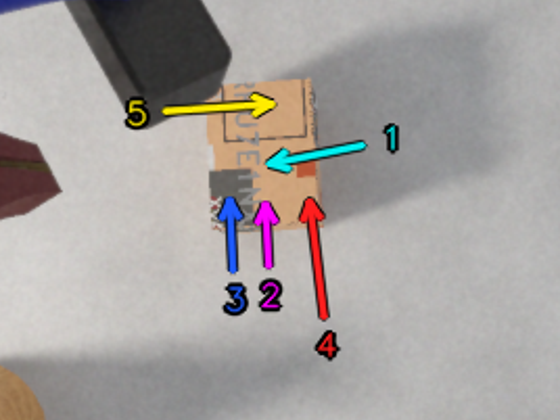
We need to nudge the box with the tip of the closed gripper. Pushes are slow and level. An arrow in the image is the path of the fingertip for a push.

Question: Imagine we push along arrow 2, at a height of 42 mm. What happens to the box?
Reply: It slides along with almost no turn.
